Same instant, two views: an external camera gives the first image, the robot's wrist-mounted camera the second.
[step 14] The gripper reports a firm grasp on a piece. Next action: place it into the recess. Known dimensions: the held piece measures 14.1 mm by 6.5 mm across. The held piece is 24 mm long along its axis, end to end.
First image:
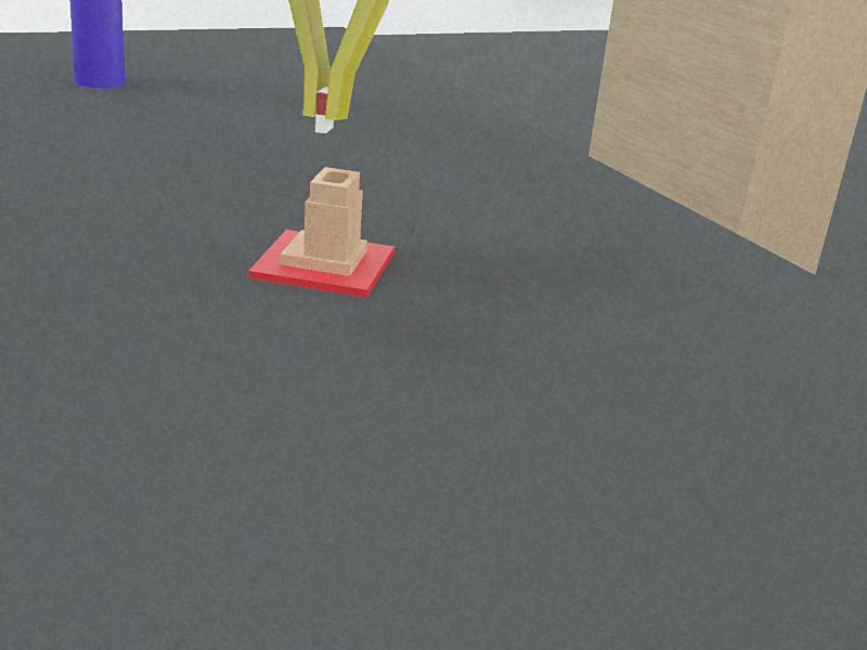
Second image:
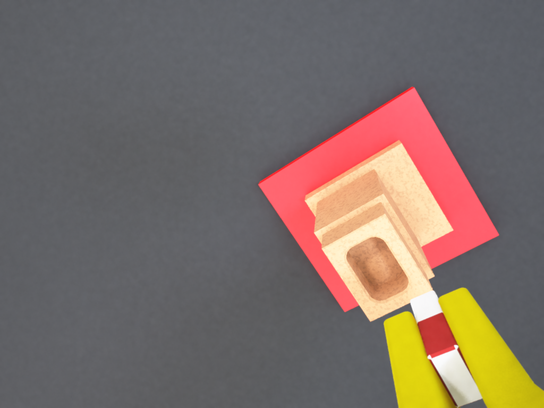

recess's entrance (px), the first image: (335, 176)
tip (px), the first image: (324, 130)
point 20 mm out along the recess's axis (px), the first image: (336, 144)
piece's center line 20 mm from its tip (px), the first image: (325, 96)
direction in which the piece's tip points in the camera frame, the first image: [-0.09, 0.89, 0.46]
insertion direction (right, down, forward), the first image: [-0.09, 0.89, 0.46]
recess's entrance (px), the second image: (377, 270)
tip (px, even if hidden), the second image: (433, 316)
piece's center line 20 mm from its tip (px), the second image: (452, 366)
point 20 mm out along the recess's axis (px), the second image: (384, 303)
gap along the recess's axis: 25.2 mm
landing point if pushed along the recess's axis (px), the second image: (416, 272)
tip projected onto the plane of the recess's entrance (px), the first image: (322, 171)

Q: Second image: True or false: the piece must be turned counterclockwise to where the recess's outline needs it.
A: True

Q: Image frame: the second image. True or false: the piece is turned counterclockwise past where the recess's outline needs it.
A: False

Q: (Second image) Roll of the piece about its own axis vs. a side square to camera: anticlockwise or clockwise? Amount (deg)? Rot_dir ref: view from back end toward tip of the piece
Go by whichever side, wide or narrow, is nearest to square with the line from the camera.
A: anticlockwise, 7 degrees

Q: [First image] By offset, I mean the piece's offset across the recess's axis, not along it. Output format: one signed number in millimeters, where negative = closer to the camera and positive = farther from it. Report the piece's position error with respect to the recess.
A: 8.6

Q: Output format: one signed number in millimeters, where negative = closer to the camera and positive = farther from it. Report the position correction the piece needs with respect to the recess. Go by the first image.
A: -8.6
